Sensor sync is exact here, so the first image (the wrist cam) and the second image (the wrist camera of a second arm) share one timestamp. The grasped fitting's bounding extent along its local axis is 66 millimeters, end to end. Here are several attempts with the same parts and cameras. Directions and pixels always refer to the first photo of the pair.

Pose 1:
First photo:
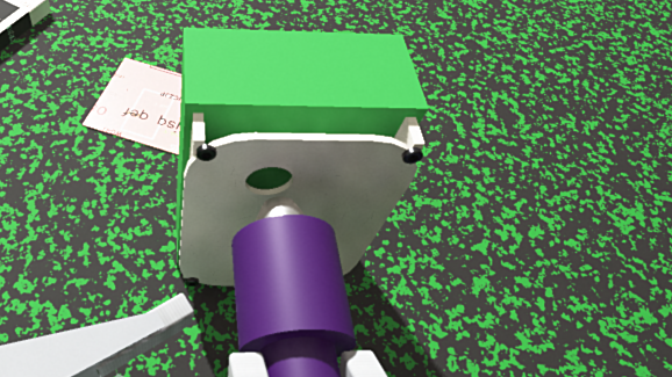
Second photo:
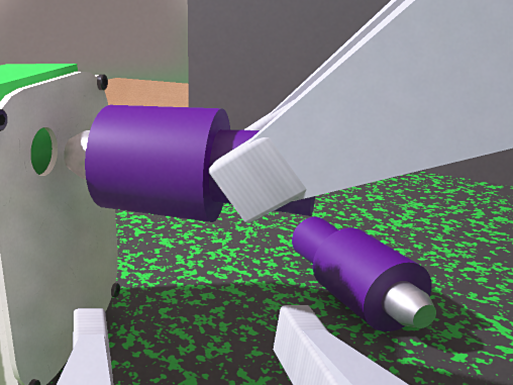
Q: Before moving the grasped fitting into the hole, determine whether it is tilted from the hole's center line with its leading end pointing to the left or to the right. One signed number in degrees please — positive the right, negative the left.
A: 0
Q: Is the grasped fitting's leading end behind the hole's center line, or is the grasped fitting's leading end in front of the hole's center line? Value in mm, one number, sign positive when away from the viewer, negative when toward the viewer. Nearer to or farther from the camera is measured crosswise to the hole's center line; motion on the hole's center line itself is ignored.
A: 1.0
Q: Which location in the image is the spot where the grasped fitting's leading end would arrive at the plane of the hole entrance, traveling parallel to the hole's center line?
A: (275, 182)

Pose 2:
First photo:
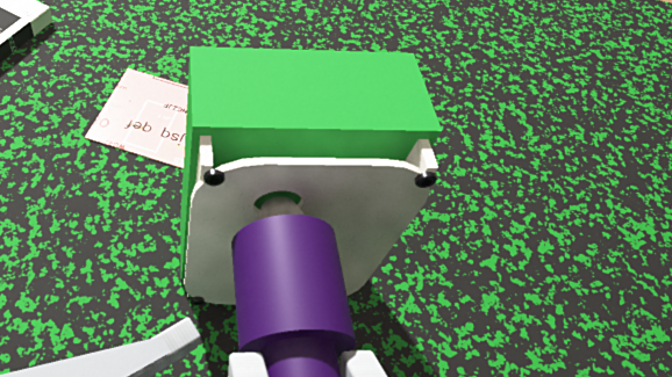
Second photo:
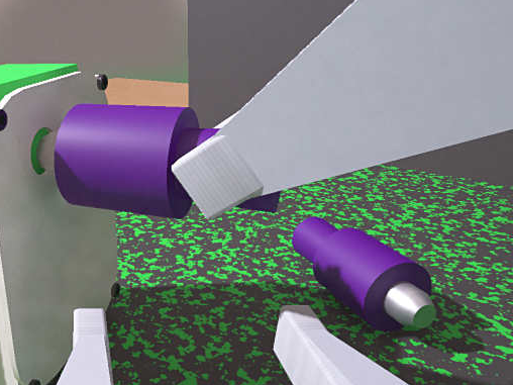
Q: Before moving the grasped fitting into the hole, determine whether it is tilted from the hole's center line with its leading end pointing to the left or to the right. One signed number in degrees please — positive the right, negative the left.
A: 0
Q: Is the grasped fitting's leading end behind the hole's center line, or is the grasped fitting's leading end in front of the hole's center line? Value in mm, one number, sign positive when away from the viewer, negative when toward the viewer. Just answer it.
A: 0.0
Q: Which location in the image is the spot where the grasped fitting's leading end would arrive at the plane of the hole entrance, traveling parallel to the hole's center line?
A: (277, 204)

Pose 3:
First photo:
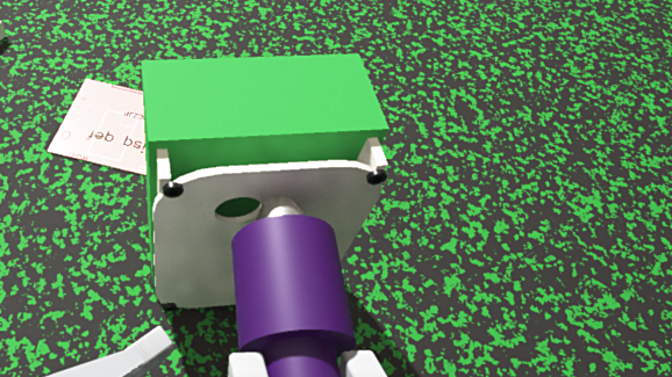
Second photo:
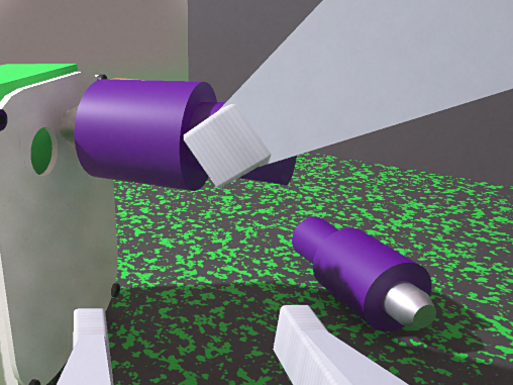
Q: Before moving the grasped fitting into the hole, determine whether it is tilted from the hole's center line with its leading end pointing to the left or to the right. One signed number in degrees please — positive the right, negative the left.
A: 5
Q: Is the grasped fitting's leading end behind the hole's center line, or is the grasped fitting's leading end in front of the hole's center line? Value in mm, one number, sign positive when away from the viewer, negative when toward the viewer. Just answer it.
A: -2.3
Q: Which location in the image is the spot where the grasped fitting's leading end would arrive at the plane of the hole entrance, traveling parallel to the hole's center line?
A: (276, 198)

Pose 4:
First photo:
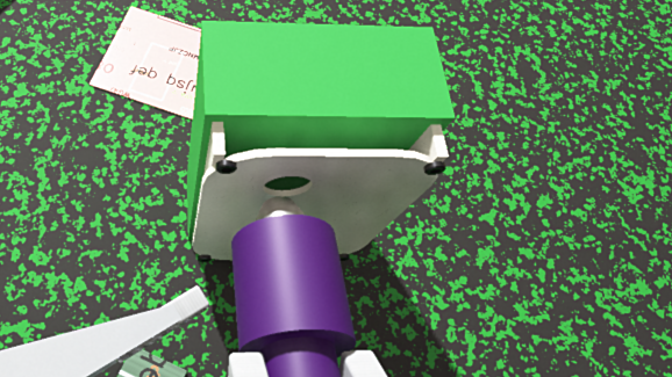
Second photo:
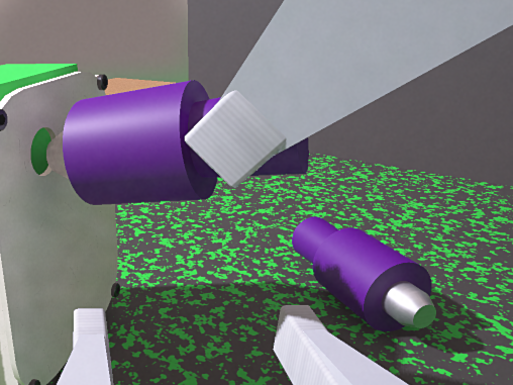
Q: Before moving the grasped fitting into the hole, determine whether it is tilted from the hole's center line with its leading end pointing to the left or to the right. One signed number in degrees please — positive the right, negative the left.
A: -2
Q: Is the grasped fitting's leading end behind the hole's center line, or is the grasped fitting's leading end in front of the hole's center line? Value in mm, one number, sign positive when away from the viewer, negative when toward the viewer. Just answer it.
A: -0.9
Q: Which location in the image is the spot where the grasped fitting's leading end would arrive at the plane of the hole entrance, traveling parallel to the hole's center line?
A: (276, 186)
